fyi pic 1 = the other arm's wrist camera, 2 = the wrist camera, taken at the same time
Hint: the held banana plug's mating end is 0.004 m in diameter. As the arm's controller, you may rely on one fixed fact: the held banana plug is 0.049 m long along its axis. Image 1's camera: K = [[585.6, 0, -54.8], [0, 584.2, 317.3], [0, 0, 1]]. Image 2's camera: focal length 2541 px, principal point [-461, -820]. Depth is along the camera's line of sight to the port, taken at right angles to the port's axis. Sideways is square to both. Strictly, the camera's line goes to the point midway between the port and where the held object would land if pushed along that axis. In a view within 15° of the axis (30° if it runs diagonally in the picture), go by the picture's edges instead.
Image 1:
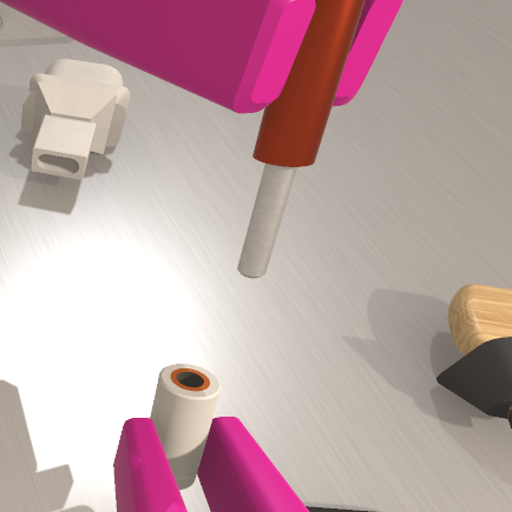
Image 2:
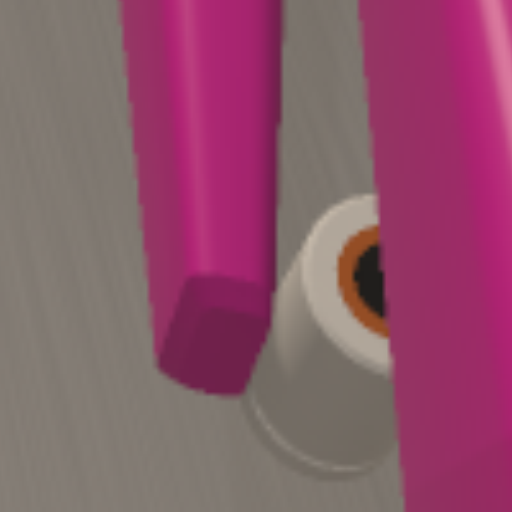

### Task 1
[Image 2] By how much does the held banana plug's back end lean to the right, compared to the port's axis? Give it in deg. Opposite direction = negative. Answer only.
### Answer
0
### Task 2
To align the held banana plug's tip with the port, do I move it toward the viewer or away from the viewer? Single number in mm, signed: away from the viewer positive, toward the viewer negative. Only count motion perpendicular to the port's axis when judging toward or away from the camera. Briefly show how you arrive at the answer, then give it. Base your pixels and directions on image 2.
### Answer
Image 2: tip at [420, 63], port at [394, 282]
Image 1: tip at [250, 274], port at [190, 379]
Let g be the gap along the axis, d the offset away from image 2's camera, and s the offset to the right in image 2
s ≈ -4.7 mm
In image 2 it looks 10.1 mm out along the axis: 0.39 g + 0.92 d + 0.03 s = 10.1
In image 1 it looks 18.1 mm out along the axis: 0.82 g - 0.57 d + 0.01 s = 18.1
Solving: g = 23.1 mm, d = 1.4 mm
Final answer: -1.4
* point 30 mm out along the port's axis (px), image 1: [228, 224]
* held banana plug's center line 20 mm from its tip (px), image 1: [287, 144]
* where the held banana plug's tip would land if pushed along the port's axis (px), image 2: [334, 212]
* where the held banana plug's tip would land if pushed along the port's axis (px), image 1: [217, 391]
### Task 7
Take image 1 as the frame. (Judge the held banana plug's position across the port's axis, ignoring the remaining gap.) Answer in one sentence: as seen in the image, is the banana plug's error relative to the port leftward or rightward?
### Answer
Its error is rightward.
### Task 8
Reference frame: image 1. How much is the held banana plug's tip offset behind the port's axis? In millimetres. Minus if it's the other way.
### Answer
-1.4
